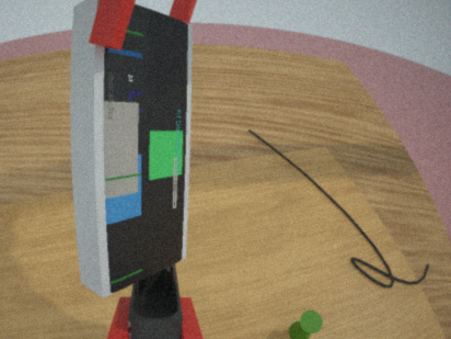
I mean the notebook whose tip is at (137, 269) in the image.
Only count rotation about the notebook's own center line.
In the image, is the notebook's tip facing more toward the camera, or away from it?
away
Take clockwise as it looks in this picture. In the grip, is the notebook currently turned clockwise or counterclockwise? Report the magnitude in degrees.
clockwise, 23°
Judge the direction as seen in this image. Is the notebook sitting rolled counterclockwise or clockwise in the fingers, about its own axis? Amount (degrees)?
clockwise, 23°
